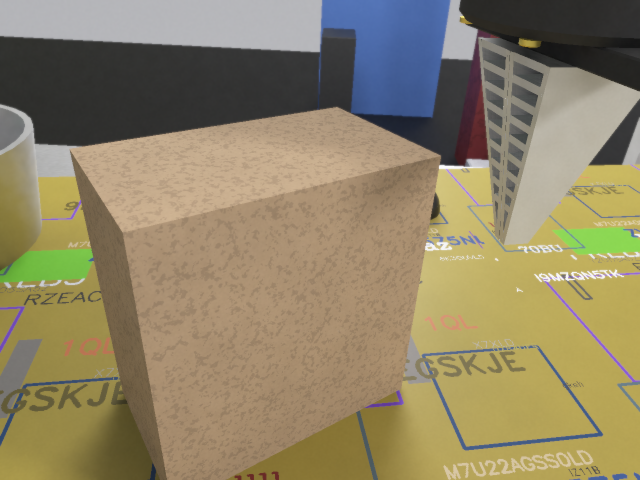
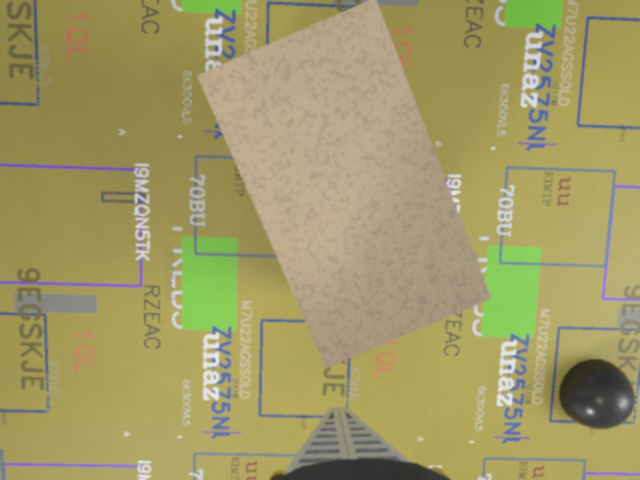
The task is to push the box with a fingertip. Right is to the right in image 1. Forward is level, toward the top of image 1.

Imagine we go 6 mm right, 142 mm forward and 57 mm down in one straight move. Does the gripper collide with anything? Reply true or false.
true
